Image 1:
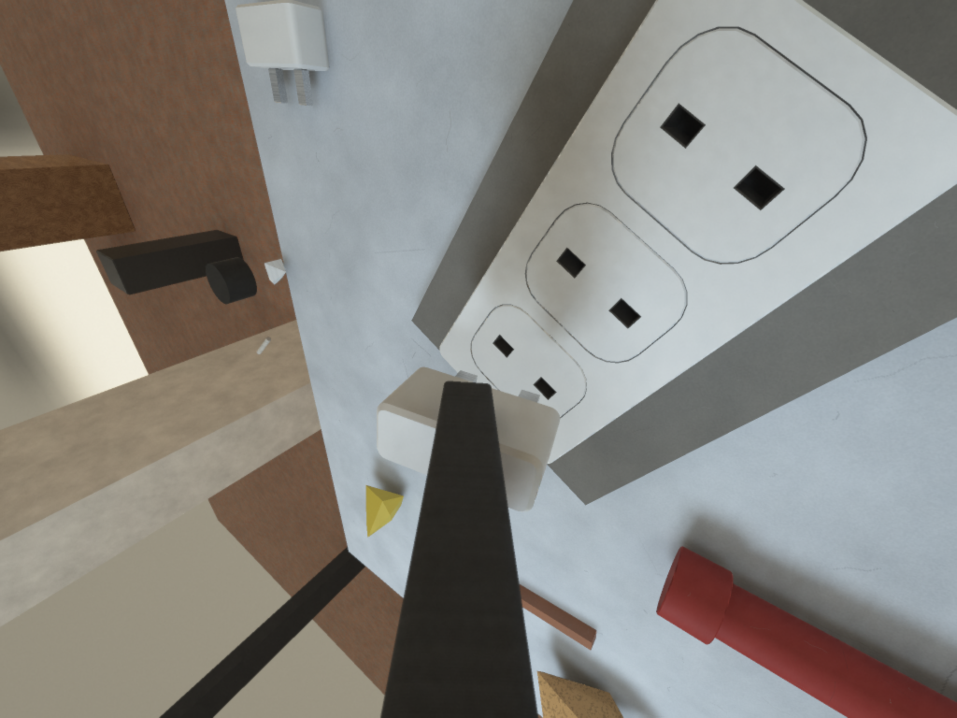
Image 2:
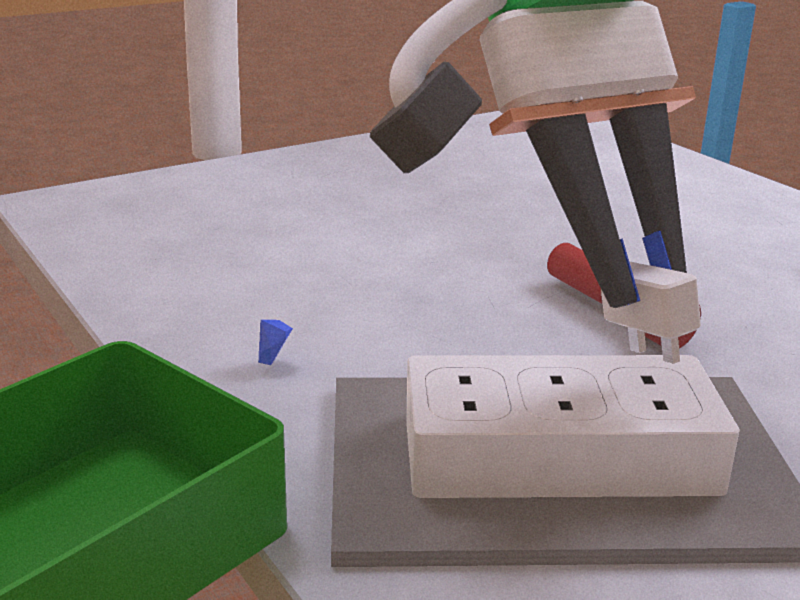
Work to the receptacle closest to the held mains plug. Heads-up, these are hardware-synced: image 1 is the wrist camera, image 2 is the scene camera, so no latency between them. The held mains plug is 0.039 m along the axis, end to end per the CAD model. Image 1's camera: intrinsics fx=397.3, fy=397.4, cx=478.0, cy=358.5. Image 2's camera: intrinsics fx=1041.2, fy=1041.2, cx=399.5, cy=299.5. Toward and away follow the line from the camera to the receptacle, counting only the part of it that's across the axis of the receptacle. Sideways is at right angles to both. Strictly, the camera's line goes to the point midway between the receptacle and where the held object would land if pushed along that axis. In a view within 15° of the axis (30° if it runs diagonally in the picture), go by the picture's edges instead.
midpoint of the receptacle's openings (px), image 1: (523, 367)
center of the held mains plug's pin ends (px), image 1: (498, 386)
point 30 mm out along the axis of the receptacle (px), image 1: (476, 406)
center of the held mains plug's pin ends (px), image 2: (654, 356)
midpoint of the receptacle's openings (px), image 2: (654, 392)
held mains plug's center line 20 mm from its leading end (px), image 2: (650, 313)
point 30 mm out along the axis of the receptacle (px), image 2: (662, 333)
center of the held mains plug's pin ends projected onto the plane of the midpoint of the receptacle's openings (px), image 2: (649, 392)
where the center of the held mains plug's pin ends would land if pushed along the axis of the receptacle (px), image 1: (526, 363)
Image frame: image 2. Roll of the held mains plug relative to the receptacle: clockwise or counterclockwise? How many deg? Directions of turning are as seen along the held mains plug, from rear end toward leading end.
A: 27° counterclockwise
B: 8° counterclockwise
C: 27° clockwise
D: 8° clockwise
A
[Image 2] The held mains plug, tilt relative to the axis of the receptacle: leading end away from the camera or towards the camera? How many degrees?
7° towards
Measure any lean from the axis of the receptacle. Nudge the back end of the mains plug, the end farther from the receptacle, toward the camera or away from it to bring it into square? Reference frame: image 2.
Toward the camera
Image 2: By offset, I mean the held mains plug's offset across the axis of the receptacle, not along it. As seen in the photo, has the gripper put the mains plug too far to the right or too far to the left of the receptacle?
It has put it too far to the left.
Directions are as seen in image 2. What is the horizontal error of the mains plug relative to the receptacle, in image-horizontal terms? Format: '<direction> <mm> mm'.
left 2.1 mm
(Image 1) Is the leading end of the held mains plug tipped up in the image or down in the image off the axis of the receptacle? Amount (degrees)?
10° up
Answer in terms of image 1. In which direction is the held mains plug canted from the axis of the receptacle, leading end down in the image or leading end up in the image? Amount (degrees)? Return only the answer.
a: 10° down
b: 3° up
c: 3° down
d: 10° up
d
